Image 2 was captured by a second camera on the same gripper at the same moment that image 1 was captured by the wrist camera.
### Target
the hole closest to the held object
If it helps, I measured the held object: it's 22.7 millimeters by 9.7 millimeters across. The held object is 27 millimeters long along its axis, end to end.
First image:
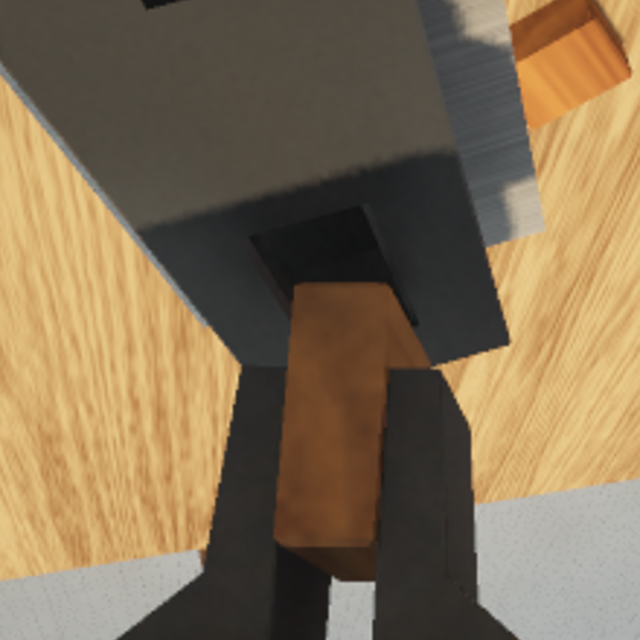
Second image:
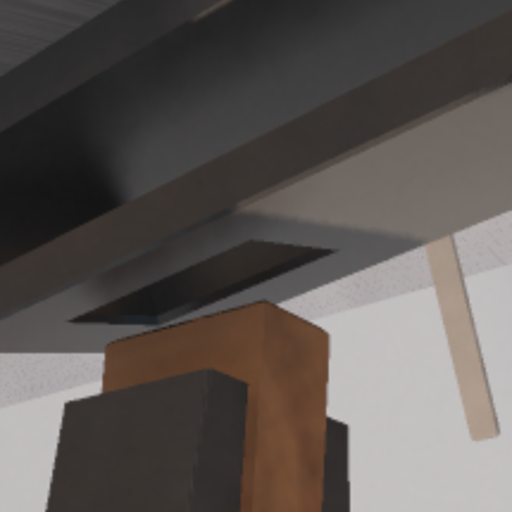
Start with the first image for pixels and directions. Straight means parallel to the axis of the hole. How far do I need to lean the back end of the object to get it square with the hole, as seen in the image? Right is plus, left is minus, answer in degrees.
17°
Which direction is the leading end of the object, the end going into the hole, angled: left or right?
right
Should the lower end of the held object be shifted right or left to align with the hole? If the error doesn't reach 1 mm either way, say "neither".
Left
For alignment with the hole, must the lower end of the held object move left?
Yes
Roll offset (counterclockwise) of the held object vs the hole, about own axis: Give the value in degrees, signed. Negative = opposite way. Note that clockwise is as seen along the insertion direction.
0
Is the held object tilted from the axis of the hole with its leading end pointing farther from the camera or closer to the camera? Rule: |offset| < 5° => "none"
Closer
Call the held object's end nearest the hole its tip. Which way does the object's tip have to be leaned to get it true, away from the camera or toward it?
Away
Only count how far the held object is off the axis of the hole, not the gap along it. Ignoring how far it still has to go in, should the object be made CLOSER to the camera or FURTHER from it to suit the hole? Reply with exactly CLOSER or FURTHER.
CLOSER
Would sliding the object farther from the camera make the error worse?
Yes
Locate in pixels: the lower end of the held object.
[368, 321]
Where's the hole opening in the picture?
[337, 286]
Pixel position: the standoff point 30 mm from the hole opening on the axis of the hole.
[400, 535]
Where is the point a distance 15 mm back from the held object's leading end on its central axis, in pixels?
[359, 453]
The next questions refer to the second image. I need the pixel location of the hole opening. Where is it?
[200, 286]
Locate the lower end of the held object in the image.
[216, 333]
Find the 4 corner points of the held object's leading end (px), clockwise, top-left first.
[116, 339], [264, 299], [320, 327], [174, 363]
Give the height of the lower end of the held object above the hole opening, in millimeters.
4.5
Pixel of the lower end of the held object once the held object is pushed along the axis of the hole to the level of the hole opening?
[206, 291]
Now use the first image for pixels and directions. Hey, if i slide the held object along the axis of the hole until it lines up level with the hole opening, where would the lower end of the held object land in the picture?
[359, 287]
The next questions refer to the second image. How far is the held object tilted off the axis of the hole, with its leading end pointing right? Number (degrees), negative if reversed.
16
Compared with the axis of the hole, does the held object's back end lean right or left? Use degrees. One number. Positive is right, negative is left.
-16
